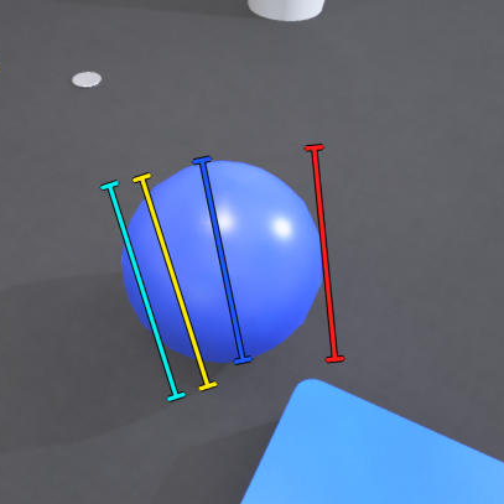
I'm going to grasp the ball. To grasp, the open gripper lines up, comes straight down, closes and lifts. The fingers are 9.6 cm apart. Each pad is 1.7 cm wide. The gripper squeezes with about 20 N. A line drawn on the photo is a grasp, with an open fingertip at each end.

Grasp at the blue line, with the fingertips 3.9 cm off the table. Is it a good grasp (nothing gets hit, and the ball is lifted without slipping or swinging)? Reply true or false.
true
